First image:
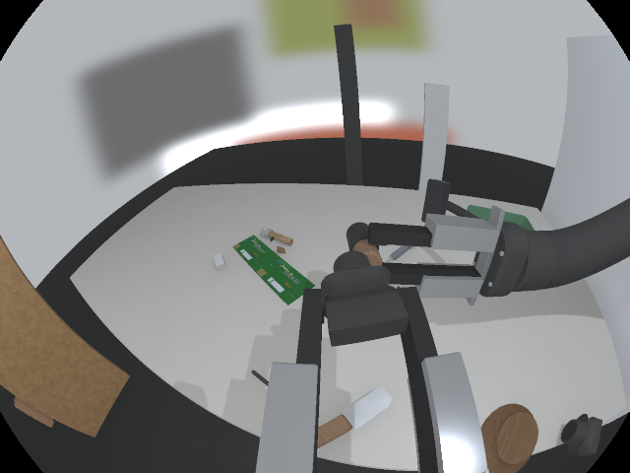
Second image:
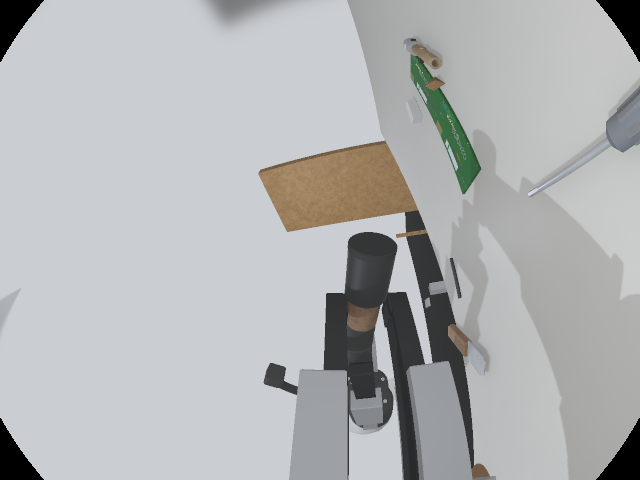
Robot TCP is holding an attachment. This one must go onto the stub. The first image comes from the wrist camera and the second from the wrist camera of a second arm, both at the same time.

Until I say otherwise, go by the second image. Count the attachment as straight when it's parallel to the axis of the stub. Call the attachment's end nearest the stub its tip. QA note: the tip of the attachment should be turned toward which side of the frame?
Right
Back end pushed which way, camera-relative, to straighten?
Away from the camera.
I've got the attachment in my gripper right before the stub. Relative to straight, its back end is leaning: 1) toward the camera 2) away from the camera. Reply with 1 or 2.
1
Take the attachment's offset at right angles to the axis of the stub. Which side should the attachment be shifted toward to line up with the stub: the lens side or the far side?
the lens side
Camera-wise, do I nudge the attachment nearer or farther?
nearer
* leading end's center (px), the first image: (351, 266)
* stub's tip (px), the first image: (369, 264)
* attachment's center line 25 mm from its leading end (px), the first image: (357, 286)
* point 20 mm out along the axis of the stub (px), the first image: (373, 278)
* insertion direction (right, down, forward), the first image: [0.05, -0.38, 0.92]
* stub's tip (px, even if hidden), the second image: (360, 321)
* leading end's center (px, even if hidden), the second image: (358, 309)
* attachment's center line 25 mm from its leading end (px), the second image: (357, 330)
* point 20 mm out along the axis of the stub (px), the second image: (357, 337)
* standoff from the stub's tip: 3.3 mm
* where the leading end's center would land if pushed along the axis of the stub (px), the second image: (358, 306)
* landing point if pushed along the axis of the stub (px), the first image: (351, 264)
